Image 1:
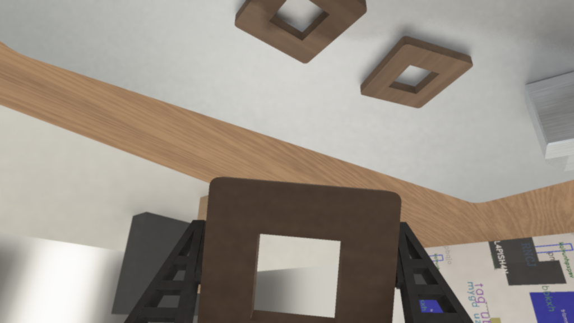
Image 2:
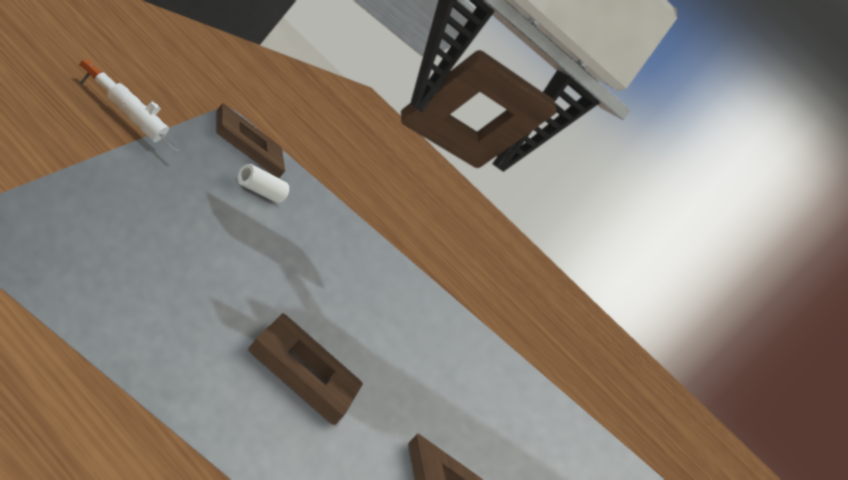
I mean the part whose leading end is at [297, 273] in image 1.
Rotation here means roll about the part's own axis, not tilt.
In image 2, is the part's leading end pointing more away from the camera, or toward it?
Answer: Toward

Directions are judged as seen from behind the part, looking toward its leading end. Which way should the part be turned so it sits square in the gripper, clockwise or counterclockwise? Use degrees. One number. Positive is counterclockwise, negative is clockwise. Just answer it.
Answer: 4.5

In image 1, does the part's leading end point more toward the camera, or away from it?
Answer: Away

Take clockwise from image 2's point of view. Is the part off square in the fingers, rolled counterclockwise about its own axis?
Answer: Yes
